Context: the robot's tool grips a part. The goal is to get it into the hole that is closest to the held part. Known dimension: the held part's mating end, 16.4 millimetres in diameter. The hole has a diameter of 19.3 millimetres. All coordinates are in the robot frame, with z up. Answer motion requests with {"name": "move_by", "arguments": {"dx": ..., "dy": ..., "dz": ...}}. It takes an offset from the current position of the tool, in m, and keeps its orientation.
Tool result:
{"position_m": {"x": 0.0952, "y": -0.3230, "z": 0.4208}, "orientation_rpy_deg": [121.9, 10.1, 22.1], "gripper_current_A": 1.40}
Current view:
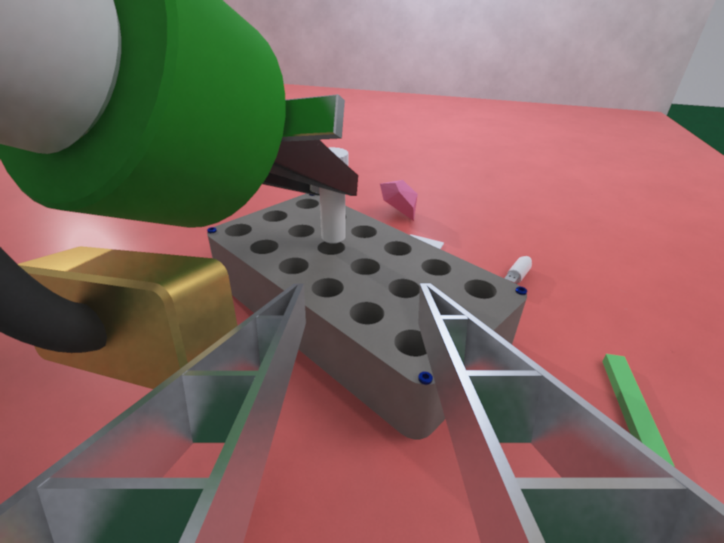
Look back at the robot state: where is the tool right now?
{"x": 0.0952, "y": -0.3230, "z": 0.4208}
